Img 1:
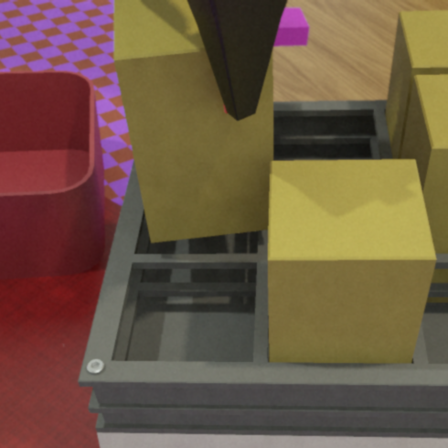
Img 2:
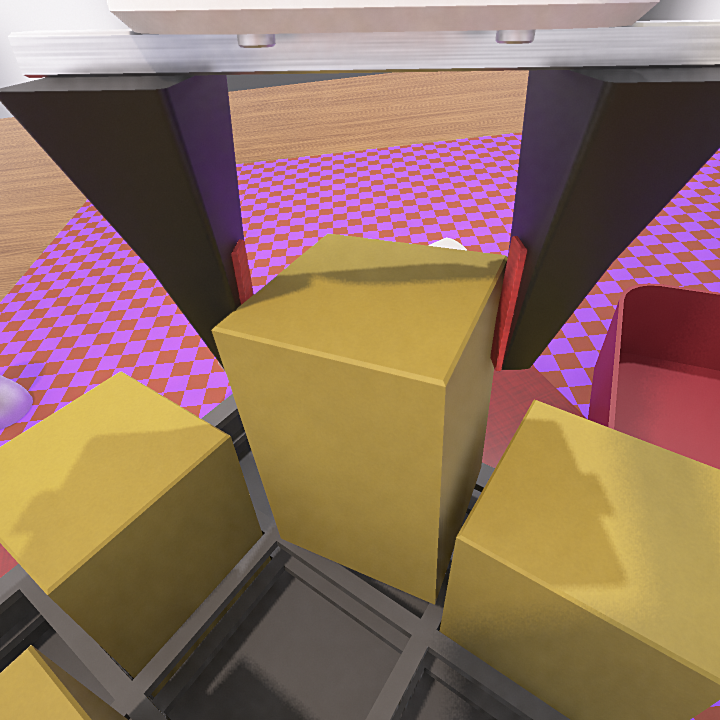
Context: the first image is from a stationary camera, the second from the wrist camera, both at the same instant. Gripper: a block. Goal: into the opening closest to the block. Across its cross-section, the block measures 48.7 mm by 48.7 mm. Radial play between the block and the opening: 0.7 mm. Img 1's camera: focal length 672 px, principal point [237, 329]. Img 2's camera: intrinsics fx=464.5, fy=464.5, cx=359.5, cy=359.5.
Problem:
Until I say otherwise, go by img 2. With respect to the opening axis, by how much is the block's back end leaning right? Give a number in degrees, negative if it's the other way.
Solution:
-2

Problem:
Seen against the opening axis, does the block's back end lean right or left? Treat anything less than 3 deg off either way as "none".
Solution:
none

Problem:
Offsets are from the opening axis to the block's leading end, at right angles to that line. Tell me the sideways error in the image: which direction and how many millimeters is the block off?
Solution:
Left, 2 mm

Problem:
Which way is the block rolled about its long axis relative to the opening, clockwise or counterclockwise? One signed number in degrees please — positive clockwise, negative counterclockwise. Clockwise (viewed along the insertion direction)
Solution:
-9

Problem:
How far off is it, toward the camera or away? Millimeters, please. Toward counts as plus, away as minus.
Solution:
+3 mm

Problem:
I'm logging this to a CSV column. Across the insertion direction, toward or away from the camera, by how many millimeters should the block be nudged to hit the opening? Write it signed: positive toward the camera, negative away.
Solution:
-3

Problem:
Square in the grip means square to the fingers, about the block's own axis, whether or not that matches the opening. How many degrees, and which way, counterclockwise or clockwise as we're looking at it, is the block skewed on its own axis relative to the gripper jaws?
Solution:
26 degrees clockwise

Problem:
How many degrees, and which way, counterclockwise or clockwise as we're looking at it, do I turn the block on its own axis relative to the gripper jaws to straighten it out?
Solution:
26 degrees counterclockwise

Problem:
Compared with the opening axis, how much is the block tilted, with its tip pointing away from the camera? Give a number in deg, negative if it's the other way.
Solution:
-1

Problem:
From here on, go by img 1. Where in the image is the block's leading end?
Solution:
[207, 196]

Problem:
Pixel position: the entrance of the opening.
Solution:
[200, 213]

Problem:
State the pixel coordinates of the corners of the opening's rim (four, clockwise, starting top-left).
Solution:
[150, 178], [260, 177], [257, 253], [134, 254]

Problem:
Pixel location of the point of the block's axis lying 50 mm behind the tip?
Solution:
[196, 89]

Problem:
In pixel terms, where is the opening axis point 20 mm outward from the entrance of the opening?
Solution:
[196, 175]

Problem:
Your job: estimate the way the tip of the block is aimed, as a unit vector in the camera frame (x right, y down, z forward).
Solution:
[0.05, 0.62, 0.78]

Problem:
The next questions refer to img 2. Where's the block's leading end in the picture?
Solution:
[386, 502]

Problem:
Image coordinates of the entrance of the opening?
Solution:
[391, 509]

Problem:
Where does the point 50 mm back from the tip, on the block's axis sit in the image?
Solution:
[377, 385]

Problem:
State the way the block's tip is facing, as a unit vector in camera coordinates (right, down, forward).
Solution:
[0.08, 0.78, 0.62]

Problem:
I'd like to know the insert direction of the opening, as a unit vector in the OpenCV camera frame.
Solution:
[0.04, 0.77, 0.64]

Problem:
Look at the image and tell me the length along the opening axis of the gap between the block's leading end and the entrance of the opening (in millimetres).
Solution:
9 mm

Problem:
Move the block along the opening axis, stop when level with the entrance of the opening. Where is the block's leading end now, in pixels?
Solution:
[386, 517]

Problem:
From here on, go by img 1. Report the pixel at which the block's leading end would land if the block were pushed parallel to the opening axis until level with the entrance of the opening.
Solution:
[209, 213]

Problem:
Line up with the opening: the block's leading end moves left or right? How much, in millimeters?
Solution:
left, 4 mm

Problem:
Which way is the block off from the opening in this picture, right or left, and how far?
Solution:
Right, 4 mm
